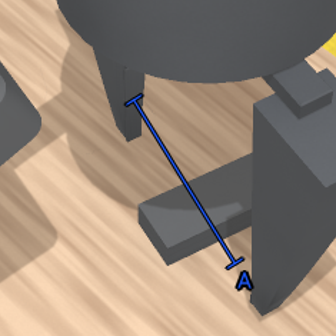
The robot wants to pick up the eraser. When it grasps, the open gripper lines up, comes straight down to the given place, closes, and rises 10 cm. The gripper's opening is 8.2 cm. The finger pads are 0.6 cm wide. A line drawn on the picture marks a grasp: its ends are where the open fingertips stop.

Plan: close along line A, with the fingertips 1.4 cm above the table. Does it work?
No.
